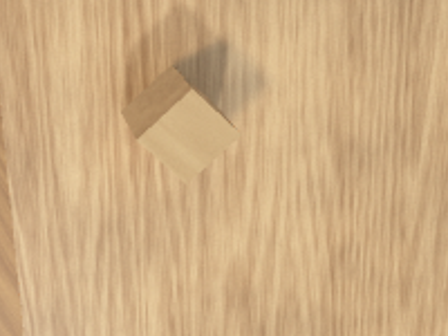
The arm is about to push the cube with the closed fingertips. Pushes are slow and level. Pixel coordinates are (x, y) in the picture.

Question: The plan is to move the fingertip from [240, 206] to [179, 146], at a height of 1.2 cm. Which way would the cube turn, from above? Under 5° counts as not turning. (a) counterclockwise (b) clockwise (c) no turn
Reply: b
